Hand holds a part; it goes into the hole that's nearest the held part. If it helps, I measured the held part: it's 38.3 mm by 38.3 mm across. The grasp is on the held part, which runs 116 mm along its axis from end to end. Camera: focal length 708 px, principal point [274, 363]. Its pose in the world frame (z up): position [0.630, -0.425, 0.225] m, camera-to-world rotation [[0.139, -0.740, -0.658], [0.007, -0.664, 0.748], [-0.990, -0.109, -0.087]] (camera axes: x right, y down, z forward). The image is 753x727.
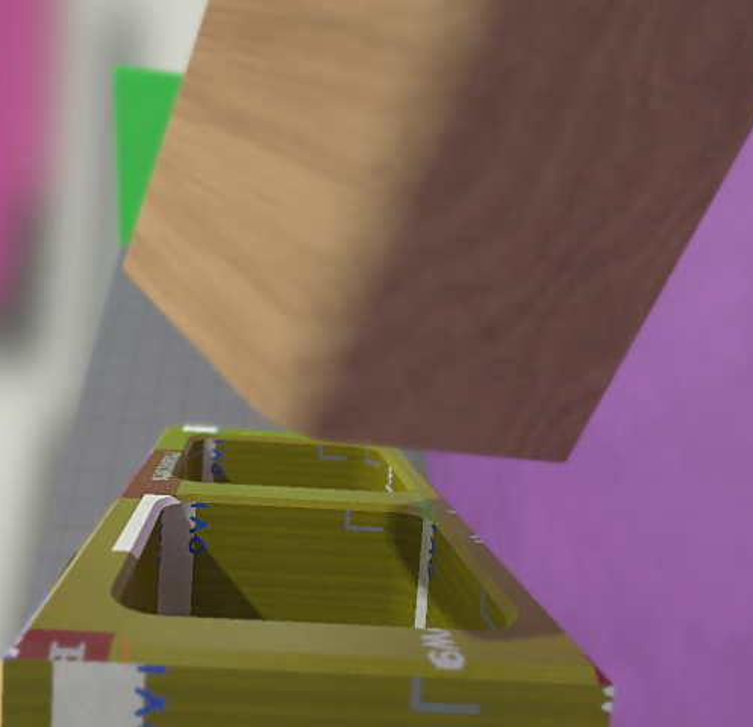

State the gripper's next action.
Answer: Tilt the part's rear end 19° left and 11° farther from the camera, pivoting on its tip. Turn it 32° clockwise, as seen from its rear end. Shift the part 2 mm left and 11 mm farther from the camera. Then slide it straight in.
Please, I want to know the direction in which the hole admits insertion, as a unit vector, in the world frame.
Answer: [-0.80, -0.59, -0.06]
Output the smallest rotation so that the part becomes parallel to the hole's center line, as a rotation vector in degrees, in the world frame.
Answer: [9, -14, 13]
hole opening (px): [305, 546]
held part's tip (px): [337, 356]
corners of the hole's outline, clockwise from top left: [166, 494], [427, 507], [523, 628], [110, 608]
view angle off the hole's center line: 71°
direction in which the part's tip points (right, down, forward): [-0.36, 0.89, 0.29]
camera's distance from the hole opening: 9.1 cm
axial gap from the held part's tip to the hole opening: 25 mm
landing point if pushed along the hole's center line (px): [322, 583]
